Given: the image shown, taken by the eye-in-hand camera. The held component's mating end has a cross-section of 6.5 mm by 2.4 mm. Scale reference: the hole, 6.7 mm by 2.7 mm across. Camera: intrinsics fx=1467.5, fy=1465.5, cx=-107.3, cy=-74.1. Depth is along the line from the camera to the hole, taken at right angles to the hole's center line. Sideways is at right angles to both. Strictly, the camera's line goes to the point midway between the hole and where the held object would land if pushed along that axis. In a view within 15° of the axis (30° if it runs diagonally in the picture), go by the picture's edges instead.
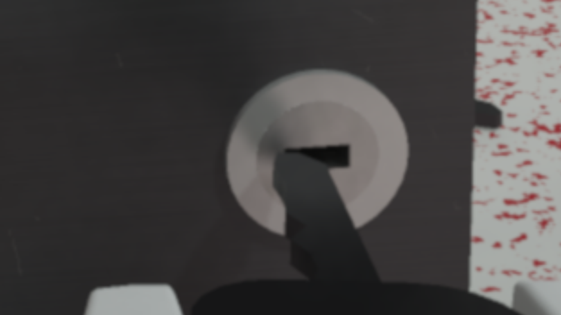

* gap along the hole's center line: 1.5 mm
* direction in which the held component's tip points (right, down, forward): [0.11, -0.22, 0.97]
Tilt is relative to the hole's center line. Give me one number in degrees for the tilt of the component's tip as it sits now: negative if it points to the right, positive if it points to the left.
-3°
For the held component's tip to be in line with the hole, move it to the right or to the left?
right
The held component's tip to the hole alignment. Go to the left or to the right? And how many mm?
2.9 mm right
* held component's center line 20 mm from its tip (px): [322, 250]
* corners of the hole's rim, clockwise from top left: [284, 148], [350, 143], [350, 167], [284, 171]
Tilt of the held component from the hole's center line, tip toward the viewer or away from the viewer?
away
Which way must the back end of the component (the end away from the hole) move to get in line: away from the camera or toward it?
Away from the camera
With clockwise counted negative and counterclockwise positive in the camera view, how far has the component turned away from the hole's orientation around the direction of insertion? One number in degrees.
-3°
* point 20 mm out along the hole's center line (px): [378, 251]
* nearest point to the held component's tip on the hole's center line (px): [321, 164]
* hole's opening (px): [317, 157]
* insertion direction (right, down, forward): [0.01, -0.27, 0.96]
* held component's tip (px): [287, 164]
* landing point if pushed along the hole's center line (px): [283, 157]
